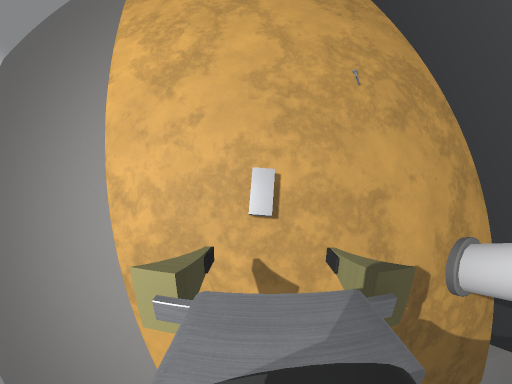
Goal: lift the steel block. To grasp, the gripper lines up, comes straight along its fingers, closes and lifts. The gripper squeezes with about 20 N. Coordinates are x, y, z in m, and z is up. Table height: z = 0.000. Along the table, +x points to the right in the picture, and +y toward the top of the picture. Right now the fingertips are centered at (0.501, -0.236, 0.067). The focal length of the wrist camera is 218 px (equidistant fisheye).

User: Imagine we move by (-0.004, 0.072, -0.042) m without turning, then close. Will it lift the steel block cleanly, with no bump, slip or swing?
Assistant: No

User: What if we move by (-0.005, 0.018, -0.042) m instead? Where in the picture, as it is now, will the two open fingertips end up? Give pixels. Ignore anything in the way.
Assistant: (217, 229) and (307, 231)

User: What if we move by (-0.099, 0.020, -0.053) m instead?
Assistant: (138, 225) and (212, 229)

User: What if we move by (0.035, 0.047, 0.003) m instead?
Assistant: (260, 191) and (365, 193)

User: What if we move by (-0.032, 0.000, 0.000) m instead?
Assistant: (175, 251) and (285, 256)

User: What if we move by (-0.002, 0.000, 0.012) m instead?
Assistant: (208, 255) and (328, 256)

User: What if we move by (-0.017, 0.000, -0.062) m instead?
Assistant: (210, 247) and (292, 249)

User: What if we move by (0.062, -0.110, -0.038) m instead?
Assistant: (286, 352) and (363, 343)
